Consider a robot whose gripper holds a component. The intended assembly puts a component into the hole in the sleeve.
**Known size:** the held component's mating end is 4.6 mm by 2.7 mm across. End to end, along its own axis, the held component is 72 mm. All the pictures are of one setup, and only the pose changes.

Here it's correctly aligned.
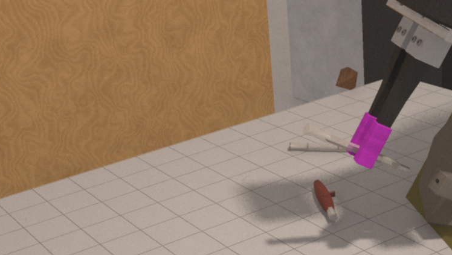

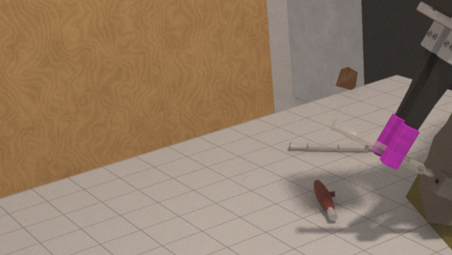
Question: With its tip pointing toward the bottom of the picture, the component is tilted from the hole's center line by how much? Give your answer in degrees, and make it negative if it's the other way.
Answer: +5

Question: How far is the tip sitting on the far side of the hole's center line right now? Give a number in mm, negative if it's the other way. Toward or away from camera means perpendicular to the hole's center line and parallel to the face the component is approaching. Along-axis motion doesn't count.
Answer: +0.9

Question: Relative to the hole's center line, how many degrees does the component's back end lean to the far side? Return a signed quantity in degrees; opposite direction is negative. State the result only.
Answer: +6
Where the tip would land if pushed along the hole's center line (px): [438, 176]

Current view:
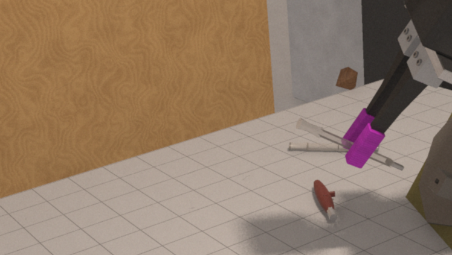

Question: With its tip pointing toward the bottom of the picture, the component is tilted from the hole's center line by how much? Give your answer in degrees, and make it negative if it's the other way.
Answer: +2

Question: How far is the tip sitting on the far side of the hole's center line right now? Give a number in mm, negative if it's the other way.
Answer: -1.6

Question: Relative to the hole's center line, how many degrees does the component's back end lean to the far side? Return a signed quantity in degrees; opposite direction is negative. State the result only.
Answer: +2
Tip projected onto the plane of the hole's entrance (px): [438, 182]

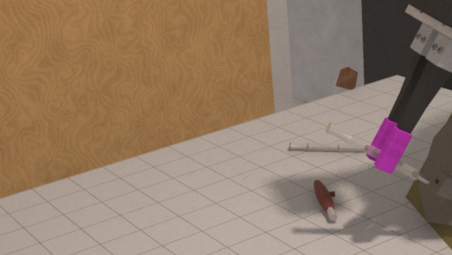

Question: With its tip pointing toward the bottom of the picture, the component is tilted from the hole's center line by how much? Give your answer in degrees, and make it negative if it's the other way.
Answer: +6

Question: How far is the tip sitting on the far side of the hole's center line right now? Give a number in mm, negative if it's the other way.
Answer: +0.6

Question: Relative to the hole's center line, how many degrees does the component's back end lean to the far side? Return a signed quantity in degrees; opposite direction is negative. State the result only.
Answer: +8
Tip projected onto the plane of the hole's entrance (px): [435, 184]

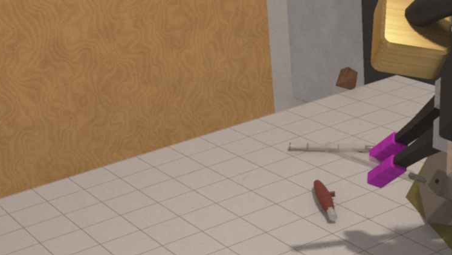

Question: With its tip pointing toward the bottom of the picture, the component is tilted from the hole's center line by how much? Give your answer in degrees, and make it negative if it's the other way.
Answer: -2

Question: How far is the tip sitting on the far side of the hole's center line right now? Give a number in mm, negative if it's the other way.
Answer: +0.6

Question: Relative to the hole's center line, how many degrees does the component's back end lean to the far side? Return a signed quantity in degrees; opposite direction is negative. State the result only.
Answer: -7
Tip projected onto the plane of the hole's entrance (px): [434, 184]

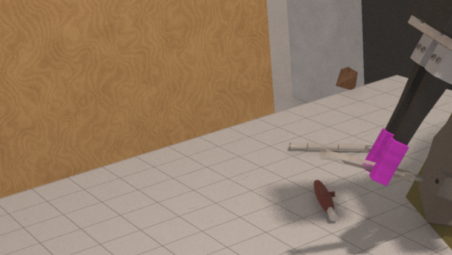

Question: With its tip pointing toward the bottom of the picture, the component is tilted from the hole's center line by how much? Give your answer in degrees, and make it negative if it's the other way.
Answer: -6

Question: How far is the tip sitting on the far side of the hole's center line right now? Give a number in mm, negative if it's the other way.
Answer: -0.5

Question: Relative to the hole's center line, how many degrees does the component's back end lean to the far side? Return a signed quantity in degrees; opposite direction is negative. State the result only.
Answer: -8
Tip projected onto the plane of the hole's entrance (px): [435, 184]
